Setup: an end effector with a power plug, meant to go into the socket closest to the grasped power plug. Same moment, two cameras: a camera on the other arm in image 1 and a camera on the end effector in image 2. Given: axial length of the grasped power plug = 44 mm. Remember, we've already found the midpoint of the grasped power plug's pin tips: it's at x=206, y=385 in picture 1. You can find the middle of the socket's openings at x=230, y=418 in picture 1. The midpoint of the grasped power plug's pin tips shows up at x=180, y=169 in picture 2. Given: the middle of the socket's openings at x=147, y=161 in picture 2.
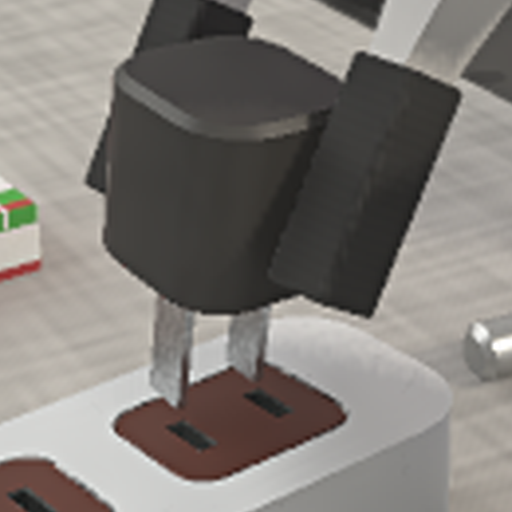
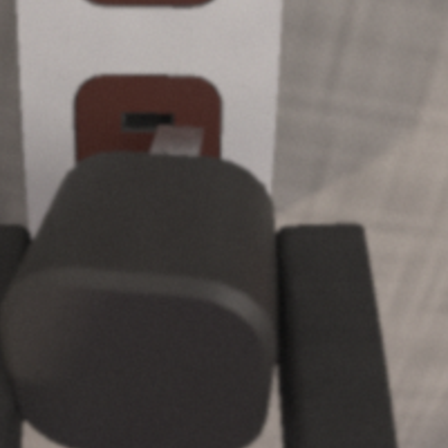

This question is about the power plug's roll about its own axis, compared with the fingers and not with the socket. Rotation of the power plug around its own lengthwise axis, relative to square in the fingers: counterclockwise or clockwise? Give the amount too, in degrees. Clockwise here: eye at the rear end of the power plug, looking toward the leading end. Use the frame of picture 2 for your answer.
0.1 deg counterclockwise
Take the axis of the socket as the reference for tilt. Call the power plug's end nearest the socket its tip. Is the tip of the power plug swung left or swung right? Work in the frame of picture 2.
It's swung right.
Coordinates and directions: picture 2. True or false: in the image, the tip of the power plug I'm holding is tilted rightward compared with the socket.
True
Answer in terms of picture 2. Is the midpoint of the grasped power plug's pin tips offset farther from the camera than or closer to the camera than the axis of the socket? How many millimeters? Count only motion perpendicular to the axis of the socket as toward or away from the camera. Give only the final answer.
0 mm
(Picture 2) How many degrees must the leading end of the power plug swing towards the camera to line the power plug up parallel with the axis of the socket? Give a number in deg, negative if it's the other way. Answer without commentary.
-4.3
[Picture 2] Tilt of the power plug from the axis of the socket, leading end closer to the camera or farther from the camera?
closer
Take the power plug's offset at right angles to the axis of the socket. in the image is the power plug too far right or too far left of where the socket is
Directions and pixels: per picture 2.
too far right
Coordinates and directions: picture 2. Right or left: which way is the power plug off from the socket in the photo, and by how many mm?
Right, 5 mm
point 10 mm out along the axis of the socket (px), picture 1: x=227, y=352
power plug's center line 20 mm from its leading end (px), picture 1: x=219, y=253
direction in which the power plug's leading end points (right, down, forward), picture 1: [-0.08, 0.86, 0.51]
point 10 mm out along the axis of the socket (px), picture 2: x=145, y=190
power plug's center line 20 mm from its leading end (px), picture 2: x=163, y=246
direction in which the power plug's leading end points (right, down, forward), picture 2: [0.14, -0.34, 0.93]
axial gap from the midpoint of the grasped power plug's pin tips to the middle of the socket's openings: 3 mm
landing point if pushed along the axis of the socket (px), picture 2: x=179, y=160
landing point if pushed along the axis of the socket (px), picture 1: x=207, y=405
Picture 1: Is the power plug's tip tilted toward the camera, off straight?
No.
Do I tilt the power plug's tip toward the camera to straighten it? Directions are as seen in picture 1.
Yes.
